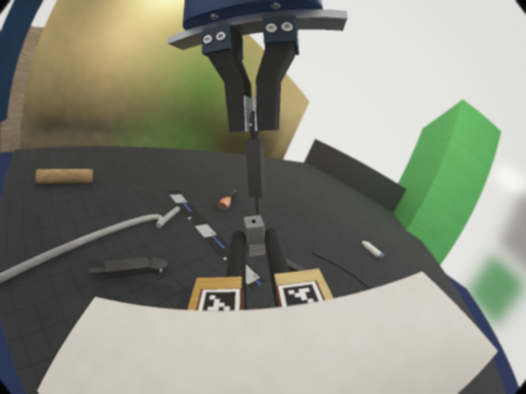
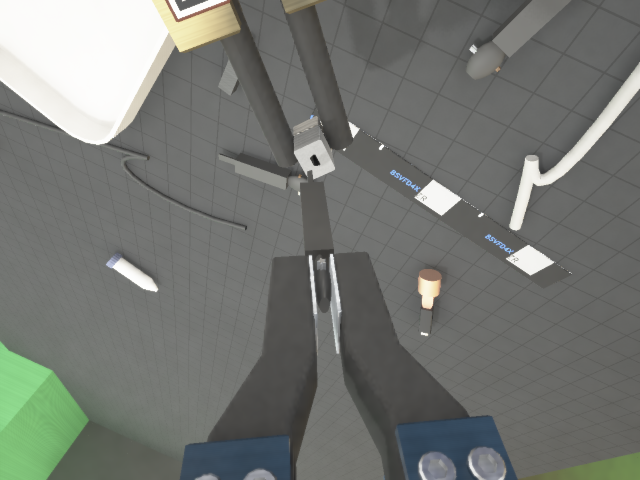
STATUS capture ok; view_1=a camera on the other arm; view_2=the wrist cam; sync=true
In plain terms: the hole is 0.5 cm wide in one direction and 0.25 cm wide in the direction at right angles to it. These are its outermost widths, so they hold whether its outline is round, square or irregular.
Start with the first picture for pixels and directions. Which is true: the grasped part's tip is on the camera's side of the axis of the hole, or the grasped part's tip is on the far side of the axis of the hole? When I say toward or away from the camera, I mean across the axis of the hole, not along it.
Far side
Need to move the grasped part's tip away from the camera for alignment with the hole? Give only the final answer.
No
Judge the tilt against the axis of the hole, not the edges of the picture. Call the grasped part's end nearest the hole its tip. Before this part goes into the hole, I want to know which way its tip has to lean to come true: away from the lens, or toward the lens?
Away from the lens
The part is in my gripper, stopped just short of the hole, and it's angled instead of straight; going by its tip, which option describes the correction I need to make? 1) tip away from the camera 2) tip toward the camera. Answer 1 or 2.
1
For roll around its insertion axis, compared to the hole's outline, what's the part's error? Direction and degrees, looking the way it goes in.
Clockwise 24.6°
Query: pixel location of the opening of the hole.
(253, 221)
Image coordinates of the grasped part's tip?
(258, 213)
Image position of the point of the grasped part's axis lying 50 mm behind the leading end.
(254, 133)
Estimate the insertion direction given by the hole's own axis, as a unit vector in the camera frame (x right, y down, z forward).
[0.03, 0.91, 0.41]
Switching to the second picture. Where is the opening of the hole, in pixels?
(314, 160)
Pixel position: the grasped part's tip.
(309, 174)
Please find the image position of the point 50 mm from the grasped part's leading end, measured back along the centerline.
(320, 269)
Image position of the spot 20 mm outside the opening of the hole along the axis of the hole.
(317, 187)
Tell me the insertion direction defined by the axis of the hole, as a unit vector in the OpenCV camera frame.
[-0.08, -0.62, 0.78]
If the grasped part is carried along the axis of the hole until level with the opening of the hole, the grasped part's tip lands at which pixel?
(309, 169)
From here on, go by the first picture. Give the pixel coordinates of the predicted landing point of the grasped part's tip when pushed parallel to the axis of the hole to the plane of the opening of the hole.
(258, 219)
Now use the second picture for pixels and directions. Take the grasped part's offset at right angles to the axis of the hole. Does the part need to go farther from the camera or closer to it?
Closer to the camera, by 3.3 mm.
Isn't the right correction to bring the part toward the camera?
Yes
